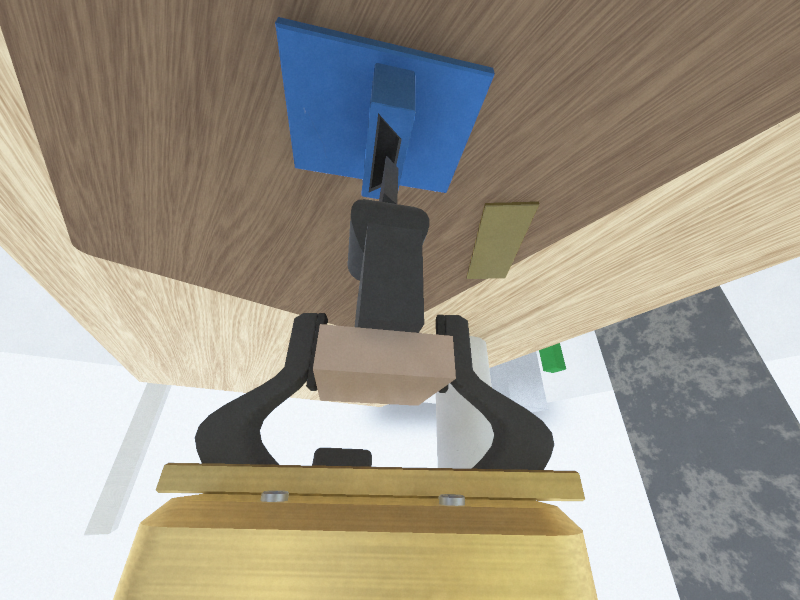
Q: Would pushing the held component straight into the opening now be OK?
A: Not yet. Shift the held component 1.9 mm left and 3.4 mm to the near side. Then slide it straight in.
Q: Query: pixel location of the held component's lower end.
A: (387, 184)
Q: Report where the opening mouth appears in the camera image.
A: (384, 160)
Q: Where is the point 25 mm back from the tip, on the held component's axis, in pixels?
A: (385, 228)
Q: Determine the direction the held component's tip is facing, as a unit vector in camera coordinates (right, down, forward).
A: [0.02, -0.88, 0.48]
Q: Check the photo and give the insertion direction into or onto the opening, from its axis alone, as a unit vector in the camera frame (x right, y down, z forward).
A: [0.02, -0.88, 0.48]
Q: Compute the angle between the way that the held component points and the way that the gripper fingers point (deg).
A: 0.0
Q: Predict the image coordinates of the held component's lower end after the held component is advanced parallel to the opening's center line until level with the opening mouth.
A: (388, 167)
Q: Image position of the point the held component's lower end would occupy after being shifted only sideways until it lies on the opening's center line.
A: (383, 177)
